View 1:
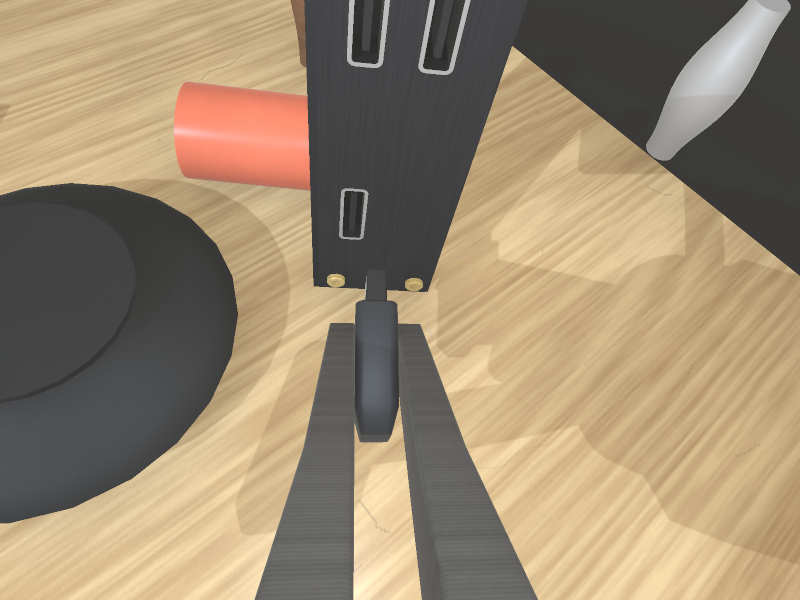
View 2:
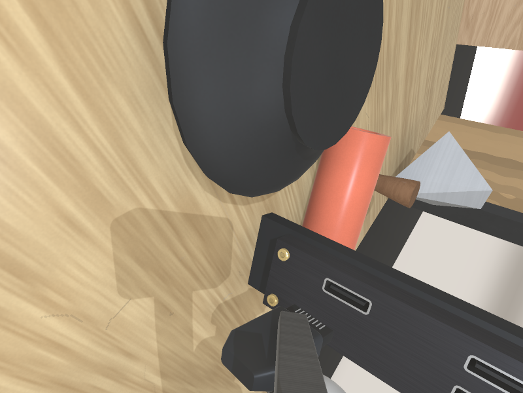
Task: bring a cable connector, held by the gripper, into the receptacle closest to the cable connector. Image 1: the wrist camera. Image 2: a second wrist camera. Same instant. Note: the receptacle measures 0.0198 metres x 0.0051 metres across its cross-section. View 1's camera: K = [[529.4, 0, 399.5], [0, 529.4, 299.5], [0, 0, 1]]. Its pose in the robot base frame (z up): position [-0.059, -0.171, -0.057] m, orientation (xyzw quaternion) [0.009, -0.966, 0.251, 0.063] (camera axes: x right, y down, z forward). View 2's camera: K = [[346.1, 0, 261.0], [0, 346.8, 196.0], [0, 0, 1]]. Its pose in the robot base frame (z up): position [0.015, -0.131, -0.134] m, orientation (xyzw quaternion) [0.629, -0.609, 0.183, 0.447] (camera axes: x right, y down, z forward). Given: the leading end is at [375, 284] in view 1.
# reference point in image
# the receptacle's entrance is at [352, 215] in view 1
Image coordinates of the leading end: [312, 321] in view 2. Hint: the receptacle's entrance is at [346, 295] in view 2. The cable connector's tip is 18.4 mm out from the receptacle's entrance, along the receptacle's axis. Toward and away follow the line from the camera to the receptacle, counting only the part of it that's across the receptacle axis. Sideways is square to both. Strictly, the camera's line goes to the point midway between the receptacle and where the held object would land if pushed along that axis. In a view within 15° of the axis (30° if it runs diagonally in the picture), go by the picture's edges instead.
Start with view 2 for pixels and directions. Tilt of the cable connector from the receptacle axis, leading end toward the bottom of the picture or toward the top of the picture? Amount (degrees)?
Down, 6°
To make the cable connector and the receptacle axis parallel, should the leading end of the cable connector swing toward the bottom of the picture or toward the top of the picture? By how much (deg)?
Up, 6°
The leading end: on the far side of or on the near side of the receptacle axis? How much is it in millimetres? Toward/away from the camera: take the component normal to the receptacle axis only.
Far side, 7.6 mm
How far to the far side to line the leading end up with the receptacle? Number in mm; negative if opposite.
-7.6
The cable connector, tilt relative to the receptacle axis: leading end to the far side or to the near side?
Near side
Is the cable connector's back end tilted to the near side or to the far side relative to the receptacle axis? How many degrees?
Far side, 4°
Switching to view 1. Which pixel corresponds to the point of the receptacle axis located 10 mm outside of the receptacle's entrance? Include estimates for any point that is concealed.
[351, 246]
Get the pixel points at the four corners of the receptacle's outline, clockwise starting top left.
[344, 190], [365, 191], [360, 237], [342, 236]
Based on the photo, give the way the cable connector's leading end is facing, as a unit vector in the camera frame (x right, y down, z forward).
[-0.02, -0.93, 0.37]
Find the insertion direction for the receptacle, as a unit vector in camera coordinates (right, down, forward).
[-0.01, -0.87, 0.49]
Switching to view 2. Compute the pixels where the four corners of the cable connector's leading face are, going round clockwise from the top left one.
[294, 303], [334, 330], [331, 341], [292, 313]
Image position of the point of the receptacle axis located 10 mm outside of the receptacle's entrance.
[335, 305]
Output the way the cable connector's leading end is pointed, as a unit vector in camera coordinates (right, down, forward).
[0.70, -0.11, 0.70]
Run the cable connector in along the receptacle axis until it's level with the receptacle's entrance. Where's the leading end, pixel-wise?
[332, 303]
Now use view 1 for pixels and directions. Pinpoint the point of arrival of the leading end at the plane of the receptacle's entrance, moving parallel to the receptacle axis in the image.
[375, 226]
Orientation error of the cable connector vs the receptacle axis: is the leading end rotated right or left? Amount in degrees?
Left, 1°
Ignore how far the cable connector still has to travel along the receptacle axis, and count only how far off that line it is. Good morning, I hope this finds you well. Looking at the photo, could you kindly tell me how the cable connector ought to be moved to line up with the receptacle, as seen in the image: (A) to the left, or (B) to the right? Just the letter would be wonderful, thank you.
A
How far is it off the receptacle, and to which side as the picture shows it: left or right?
6.2 mm to the right
